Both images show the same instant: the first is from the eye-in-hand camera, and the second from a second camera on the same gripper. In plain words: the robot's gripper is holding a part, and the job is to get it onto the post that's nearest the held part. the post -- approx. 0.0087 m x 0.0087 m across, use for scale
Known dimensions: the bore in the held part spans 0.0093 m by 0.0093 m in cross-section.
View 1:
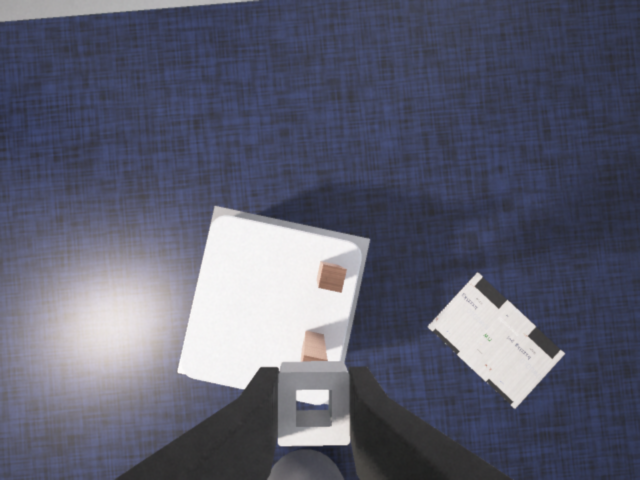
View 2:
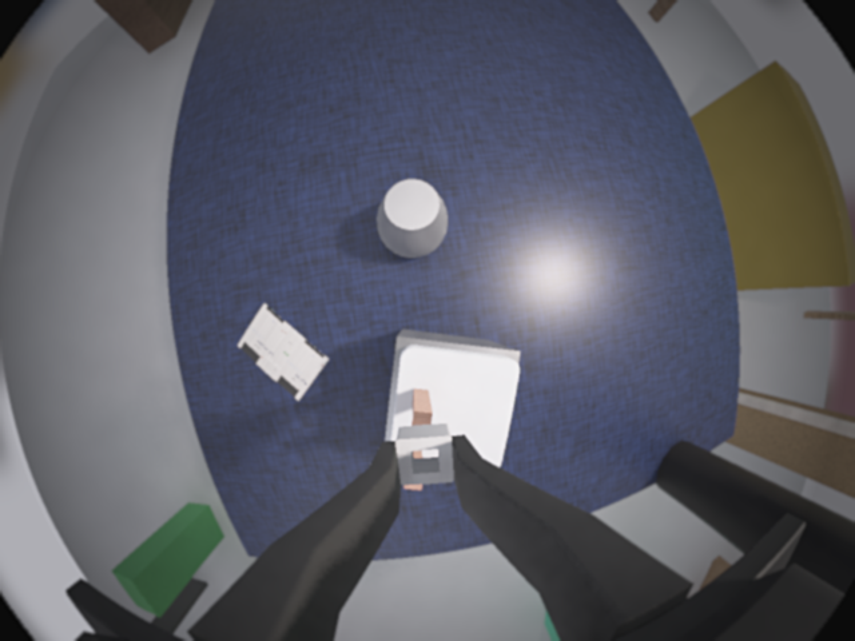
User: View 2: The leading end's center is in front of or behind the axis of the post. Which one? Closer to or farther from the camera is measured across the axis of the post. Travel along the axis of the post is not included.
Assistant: Behind
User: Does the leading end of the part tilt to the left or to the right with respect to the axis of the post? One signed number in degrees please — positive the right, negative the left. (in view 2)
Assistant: 1.5
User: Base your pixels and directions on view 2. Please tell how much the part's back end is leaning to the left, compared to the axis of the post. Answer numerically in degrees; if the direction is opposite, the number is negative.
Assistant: 1.5
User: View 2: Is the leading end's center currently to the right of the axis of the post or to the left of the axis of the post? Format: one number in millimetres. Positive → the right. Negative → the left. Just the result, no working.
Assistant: 0
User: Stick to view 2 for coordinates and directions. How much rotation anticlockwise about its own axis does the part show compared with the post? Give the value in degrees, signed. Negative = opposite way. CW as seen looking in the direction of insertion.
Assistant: 12.0
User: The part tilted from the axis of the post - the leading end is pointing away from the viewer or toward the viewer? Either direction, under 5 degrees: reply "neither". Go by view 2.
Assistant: neither
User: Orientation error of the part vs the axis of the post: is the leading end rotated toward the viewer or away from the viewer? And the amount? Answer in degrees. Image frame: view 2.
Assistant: Toward, 1.9 degrees
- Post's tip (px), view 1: [313, 369]
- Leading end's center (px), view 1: [312, 393]
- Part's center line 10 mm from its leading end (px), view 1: [313, 405]
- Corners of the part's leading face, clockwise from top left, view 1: [280, 361], [344, 360], [344, 426], [280, 427]
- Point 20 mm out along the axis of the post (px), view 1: [313, 389]
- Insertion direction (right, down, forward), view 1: [-0.01, 0.03, 1.00]
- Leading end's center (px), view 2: [425, 446]
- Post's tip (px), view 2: [422, 421]
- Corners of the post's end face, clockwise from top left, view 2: [413, 411], [433, 413], [430, 430], [411, 428]
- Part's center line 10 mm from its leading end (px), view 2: [425, 459]
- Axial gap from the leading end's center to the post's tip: 26 mm
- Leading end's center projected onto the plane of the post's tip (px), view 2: [423, 422]
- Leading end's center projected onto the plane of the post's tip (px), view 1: [312, 366]
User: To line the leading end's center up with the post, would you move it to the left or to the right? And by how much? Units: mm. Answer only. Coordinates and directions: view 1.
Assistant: 0 mm
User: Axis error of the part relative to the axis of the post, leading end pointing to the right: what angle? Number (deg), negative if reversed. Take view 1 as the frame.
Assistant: -1.6
